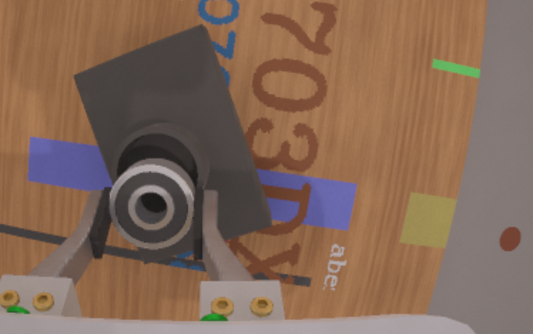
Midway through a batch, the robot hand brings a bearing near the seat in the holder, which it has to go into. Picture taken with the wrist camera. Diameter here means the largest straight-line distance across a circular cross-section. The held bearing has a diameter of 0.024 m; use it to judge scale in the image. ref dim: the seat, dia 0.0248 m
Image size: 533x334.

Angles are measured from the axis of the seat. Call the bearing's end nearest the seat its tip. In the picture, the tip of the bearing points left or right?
left
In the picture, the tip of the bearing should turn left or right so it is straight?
right
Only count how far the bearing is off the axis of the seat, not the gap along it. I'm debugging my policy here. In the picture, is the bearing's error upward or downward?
Downward
